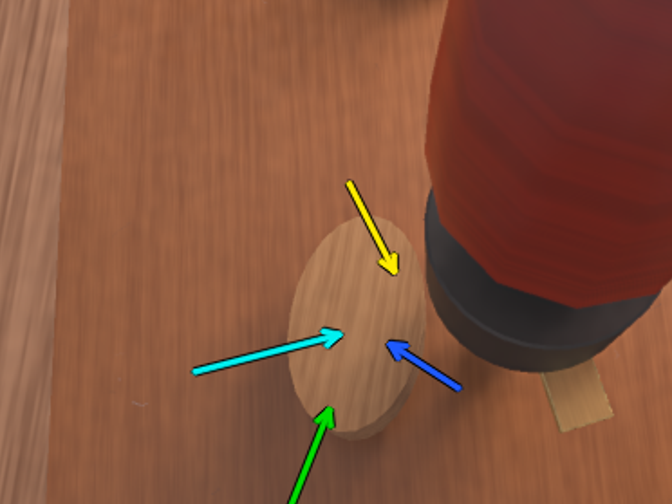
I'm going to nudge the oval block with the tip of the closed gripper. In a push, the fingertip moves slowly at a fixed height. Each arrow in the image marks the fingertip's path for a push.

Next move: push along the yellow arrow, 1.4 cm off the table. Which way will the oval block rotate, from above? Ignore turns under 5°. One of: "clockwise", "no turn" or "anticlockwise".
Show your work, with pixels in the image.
The push goes from (349, 183) to (394, 271).
In the image, it goes mostly down.
The center of mass is at (361, 330). Projected to the push's height, it's at (362, 334).
The push's line passes right of the center of mass.
Pushing down, right of the center of mass, turns it clockwise.
Answer: clockwise
